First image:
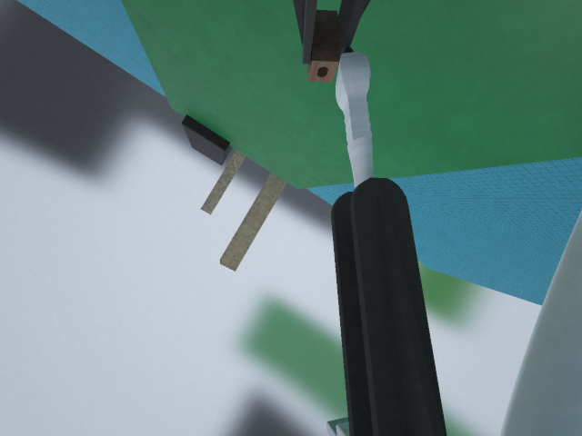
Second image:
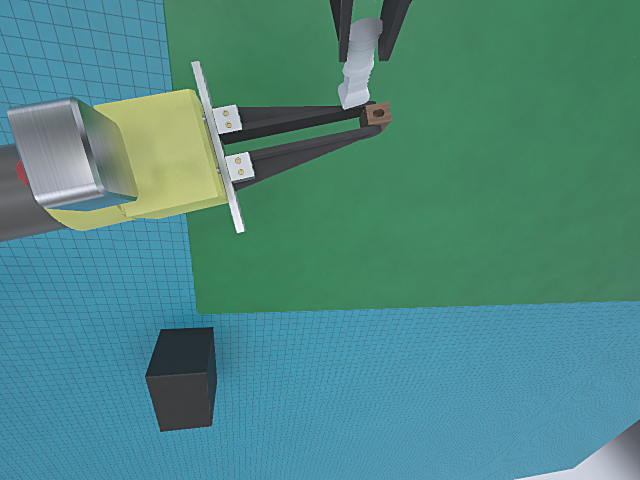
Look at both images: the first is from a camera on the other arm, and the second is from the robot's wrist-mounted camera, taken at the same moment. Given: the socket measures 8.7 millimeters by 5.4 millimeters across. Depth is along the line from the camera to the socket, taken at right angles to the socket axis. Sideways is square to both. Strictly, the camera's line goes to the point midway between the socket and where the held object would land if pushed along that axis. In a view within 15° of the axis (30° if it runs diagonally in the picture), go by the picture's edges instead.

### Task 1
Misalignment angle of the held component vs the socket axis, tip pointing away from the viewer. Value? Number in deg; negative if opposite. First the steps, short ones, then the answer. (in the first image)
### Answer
Tip at (347, 50)
50 mm back along its center line: (360, 150)
If it were straight, that would be at (351, 152)
The difference has a component of 1.7 px toward the viewer
At about 0.79 px/mm, that's 1.7 / 0.79 = 2.2 mm
Its rear end leans asin(2.2 / 50) = 3° that way, so its tip points away from the viewer
Final answer: +3
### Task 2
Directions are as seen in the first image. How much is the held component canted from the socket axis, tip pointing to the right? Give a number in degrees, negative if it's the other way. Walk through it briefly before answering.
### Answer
Tip at (347, 50)
50 mm back along its center line: (360, 150)
If it were straight, that would be at (351, 152)
The difference has a component of 8.8 px to the right
At about 2.3 px/mm, that's 8.8 / 2.3 = 3.8 mm
Its rear end leans asin(3.8 / 50) = 4° that way, so its tip points to the left
Final answer: -4
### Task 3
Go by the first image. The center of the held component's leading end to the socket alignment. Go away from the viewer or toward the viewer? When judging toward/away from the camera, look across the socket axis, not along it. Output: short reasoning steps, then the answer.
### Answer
The first image: tip at (347, 50), socket at (322, 72)
The second image: tip at (351, 104), socket at (378, 113)
Let g be the gap along the axis, d the offset away from the first image's camera, and s the offset to the right in the first image
s ≈ 12.8 mm
In the first image it looks -8.0 mm out along the axis: 0.82 g + 0.56 d - 0.03 s = -8.0
In the second image it looks -19.6 mm across the axis (right is positive): 0.53 d - 0.85 s = -19.6
Solving: g = 1.9 mm, d = -16.5 mm
Final answer: Away
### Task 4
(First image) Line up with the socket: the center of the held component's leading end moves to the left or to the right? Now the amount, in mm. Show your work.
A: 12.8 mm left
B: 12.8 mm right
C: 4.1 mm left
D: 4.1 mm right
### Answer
Tip at (347, 50), socket at (322, 72)
Gap along the axis ≈ 2.0 mm
Pushed straight in, it lands at (347, 46)
Its miss has a component of 25.8 px to the right
Scale that way ≈ 2.01 px/mm
Offset = 25.8 / 2.01 = 12.8 mm
Final answer: A
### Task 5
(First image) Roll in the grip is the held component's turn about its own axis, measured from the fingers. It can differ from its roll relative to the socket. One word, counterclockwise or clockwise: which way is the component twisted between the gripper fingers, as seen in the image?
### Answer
counterclockwise
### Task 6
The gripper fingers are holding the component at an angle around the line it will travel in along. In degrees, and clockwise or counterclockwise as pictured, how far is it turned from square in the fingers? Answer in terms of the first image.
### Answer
16 degrees, counterclockwise
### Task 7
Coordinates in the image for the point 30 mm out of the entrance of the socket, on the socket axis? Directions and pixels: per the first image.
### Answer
(323, 125)
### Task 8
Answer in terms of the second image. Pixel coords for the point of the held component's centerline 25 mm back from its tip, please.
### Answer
(354, 87)
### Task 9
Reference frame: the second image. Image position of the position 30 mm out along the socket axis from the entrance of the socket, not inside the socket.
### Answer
(389, 96)
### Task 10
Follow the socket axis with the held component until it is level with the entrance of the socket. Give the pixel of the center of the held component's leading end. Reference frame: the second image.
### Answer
(351, 105)
